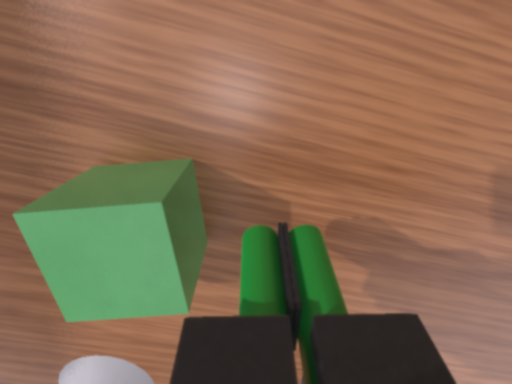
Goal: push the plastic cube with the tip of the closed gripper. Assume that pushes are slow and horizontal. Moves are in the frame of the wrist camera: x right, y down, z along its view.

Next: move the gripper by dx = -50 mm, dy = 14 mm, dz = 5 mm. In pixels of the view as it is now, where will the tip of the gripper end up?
(150, 276)

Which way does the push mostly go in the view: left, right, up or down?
left

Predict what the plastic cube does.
It slides, and turns clockwise by about 20° (seen from above).
